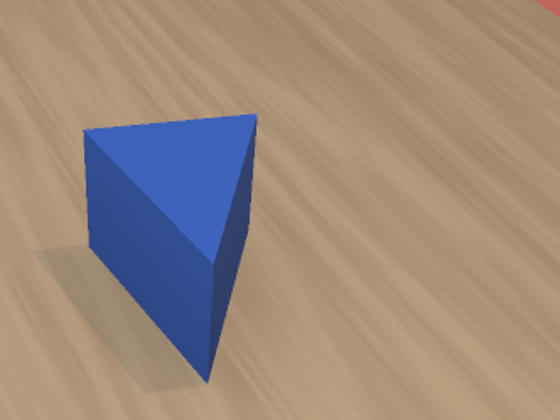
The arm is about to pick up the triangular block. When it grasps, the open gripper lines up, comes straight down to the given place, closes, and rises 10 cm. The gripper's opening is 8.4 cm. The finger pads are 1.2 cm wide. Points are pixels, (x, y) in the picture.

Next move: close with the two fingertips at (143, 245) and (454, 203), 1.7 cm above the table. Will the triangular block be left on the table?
Yes.
